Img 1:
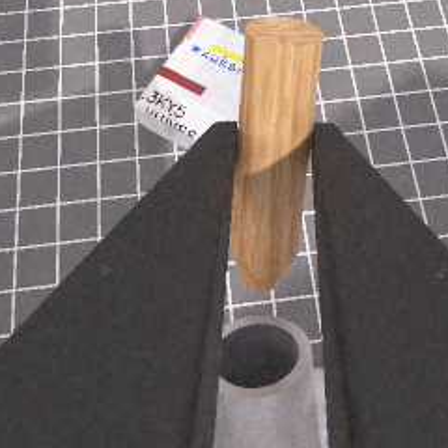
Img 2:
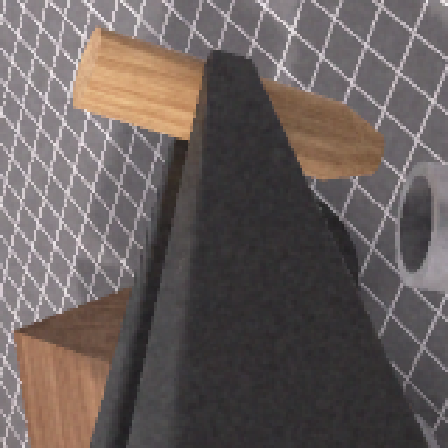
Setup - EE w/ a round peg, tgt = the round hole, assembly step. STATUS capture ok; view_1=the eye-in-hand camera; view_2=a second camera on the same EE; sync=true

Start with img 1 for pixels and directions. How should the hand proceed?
Tilt the round peg's rear end 10° left, pivoting on its tip. Move the round peg 1.8 mm left and 9.7 mm toward the camera. Then push it straight in.
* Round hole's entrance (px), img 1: (256, 354)
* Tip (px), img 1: (260, 279)
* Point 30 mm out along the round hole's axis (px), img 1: (231, 156)
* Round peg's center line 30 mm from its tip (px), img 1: (278, 89)
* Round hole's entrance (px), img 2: (415, 223)
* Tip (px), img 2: (374, 153)
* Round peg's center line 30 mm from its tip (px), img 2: (151, 86)
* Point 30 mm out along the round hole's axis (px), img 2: (170, 187)
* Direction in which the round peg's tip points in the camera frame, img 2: [0.92, 0.31, 0.23]
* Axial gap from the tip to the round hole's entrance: 4.2 mm
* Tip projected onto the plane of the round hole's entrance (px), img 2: (406, 158)
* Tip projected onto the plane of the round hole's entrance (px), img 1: (263, 303)
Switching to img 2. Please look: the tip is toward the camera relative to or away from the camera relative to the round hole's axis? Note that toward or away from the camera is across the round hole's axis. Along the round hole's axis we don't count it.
Away
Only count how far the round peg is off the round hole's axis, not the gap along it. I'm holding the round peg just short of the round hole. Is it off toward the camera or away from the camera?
It's off away from the camera.
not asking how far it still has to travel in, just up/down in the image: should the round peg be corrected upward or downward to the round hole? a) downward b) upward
a
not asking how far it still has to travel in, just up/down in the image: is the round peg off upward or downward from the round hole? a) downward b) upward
b
